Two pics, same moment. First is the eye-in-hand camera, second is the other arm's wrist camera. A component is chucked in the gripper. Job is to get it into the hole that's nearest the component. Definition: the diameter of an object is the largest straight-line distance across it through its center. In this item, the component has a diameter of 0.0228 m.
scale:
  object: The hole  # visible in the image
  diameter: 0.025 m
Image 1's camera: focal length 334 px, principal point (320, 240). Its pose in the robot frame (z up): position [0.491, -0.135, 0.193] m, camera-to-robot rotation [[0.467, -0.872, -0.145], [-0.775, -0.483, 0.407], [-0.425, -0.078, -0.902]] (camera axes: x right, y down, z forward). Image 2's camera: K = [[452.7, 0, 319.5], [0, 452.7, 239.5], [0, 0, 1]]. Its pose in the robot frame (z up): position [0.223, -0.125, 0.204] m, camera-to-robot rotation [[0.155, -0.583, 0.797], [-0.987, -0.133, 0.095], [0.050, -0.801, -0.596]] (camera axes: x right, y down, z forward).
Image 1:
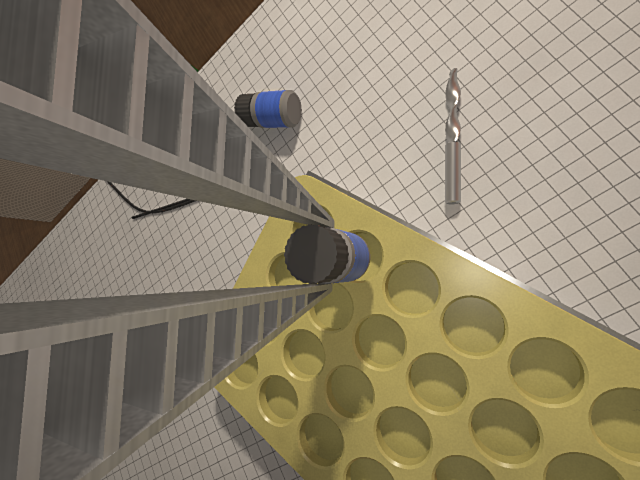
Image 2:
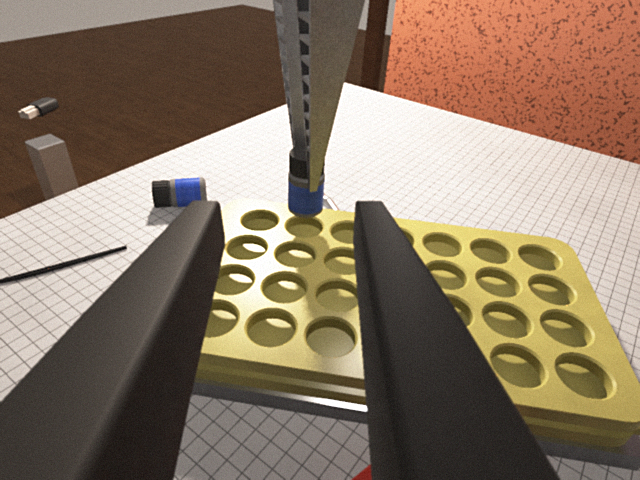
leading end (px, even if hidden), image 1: (348, 257)
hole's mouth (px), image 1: (357, 256)
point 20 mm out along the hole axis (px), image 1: (343, 254)
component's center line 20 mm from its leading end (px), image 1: (331, 255)
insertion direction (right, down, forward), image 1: [0.42, 0.08, 0.90]
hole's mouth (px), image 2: (304, 225)
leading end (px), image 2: (305, 210)
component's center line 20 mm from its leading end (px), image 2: (306, 183)
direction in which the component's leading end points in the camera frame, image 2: [-0.05, 0.80, 0.60]
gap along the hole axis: 13 mm
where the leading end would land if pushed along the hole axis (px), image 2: (304, 226)
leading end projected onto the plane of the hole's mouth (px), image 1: (357, 258)
